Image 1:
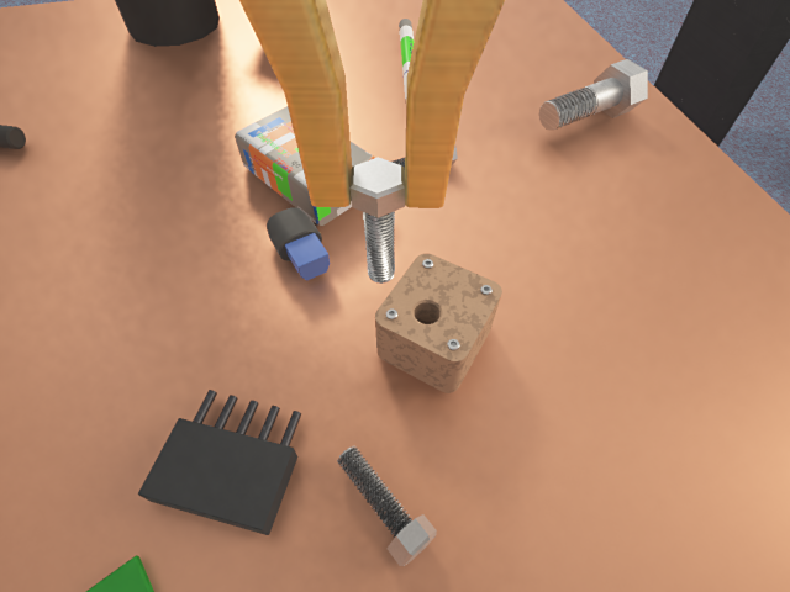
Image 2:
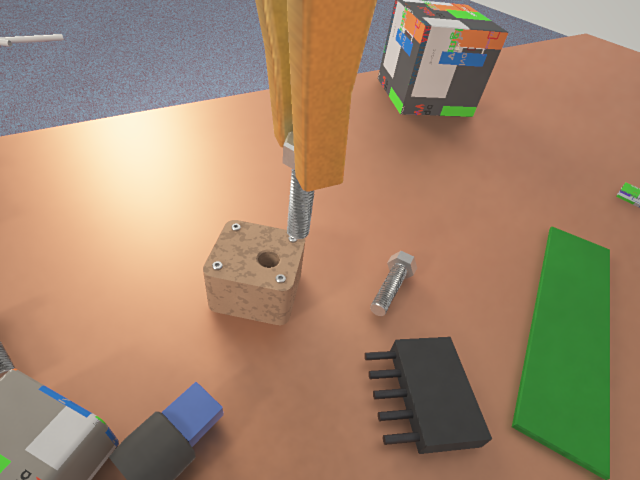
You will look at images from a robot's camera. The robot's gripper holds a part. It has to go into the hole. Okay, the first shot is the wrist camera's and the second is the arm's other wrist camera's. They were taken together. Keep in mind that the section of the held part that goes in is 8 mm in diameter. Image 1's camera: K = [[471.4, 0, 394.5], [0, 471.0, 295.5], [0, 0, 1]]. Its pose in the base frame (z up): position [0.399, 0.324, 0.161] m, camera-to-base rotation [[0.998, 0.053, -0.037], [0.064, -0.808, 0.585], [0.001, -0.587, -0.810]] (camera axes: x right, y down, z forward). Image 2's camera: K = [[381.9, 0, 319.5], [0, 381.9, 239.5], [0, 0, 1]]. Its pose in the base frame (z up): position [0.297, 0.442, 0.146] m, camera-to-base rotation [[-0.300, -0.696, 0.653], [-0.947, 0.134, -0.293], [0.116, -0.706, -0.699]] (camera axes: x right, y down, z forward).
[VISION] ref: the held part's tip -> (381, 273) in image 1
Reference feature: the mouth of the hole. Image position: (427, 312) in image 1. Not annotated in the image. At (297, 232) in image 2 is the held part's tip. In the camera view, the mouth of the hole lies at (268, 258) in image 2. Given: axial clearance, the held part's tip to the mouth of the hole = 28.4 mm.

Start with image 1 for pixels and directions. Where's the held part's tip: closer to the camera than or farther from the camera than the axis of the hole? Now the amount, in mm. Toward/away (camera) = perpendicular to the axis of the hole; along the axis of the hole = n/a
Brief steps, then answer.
Image 1: leading end at (381, 273), hole at (427, 312)
Image 2: leading end at (297, 232), hole at (268, 258)
Let g be the gap along the axis, d the offset away from image 1's camera, and s the offset to the right in image 1
s ≈ -15.0 mm
In image 1 it looks 9.9 mm out along the axis: 0.56 g + 0.82 d + 0.07 s = 9.9
In image 2 it looks 9.5 mm out along the axis: 0.67 g - 0.19 d + 0.72 s = 9.5
Solving: g = 28.6 mm, d = -6.1 mm
So: Closer, 6.1 mm

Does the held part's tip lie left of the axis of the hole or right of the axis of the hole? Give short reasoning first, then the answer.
Leading end at (381, 273), hole at (427, 312)
Gap along the axis ≈ 28.4 mm
Pushed straight in, it lands at (383, 325)
Its miss has a component of 43.5 px left
Scale that way ≈ 2.9 px/mm
Offset = 43.5 / 2.9 = 15.0 mm
So: Left

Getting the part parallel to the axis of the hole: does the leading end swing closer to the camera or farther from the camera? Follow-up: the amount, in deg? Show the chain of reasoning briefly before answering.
Leading end at (381, 273)
30 mm back along its center line: (378, 195)
If it were straight, that would be at (378, 195)
The difference has a component of 0.0 px closer to the camera
At about 2.85 px/mm, that's 0.0 / 2.85 = 0.0 mm
Its upper end leans asin(0.0 / 30) = 0° that way
So: 0°
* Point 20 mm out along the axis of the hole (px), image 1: (430, 276)
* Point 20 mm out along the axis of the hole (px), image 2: (270, 223)
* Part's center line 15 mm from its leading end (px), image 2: (301, 198)
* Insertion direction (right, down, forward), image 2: [-0.12, 0.71, 0.70]
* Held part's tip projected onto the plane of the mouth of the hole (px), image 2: (292, 282)
